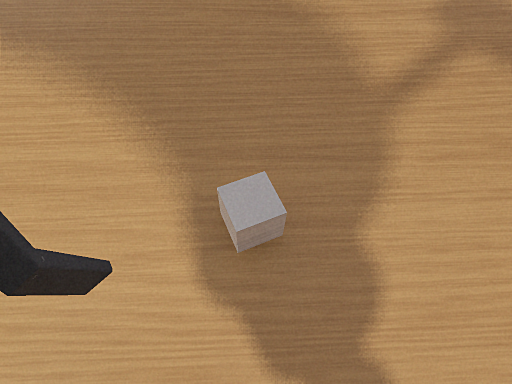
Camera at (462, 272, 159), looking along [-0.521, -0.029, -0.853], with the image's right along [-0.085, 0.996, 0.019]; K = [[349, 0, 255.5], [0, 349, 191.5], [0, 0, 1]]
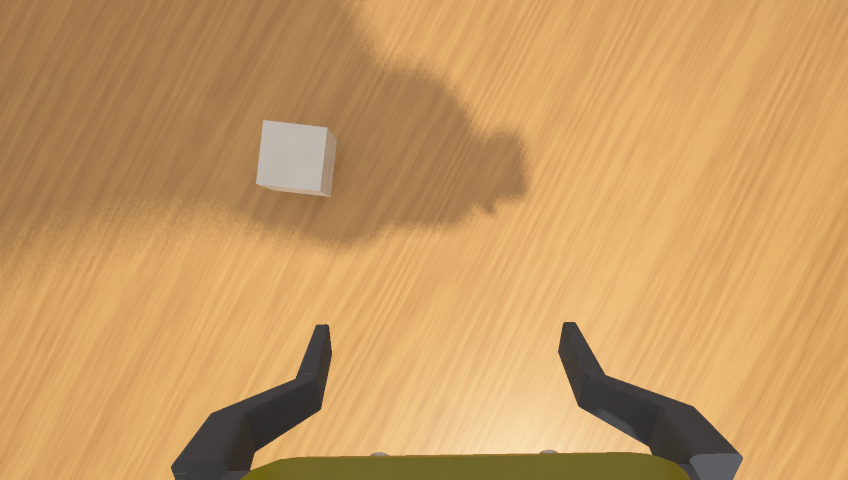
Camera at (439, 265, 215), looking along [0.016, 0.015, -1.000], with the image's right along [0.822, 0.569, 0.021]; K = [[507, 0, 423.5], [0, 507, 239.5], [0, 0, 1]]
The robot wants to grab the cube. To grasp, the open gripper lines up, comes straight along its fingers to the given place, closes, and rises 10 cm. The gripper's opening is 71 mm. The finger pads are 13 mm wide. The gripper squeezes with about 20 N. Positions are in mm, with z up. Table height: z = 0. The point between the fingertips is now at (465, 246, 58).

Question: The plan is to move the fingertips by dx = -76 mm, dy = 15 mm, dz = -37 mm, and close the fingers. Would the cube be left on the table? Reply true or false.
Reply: false

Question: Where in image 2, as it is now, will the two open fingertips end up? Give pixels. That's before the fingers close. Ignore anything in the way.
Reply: (203, 174) and (390, 173)

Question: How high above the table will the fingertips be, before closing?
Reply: 21 mm

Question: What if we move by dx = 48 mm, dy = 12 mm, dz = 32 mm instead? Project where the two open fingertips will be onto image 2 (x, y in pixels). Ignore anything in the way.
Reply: (497, 436) and (781, 432)

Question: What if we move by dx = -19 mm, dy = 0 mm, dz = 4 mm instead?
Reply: (276, 306) and (512, 304)

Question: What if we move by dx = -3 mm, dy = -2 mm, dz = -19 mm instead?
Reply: (328, 328) and (533, 326)

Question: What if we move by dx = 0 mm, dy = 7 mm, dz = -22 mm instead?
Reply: (352, 311) and (553, 309)

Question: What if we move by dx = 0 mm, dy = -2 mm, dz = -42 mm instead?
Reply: (345, 323) and (526, 321)

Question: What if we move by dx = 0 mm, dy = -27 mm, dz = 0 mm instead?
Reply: (280, 412) and (511, 409)

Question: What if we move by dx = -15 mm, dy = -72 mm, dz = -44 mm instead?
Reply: (212, 449) and (394, 447)
